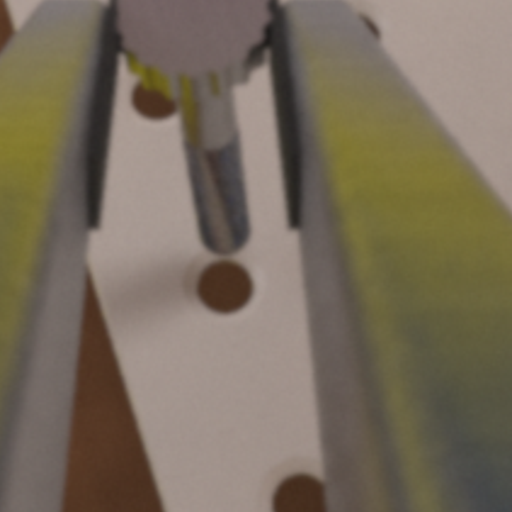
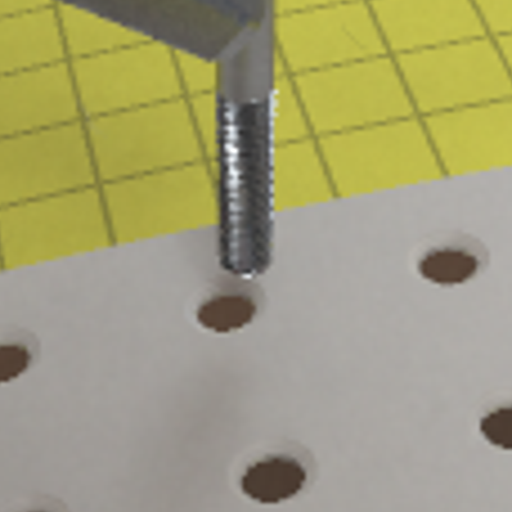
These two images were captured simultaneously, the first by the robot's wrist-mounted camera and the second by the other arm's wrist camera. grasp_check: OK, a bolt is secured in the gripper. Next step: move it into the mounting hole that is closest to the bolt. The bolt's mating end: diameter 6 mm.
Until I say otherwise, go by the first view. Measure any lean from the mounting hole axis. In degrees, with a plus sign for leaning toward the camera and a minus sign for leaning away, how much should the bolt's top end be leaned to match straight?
+5°
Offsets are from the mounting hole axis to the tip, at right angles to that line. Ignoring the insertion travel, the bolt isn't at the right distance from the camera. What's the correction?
Bring it closer to the camera.
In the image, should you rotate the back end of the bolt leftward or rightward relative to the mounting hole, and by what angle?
Rightward, 3°
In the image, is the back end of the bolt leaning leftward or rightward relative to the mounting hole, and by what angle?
Leftward, 3°
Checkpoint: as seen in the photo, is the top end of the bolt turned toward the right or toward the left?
left
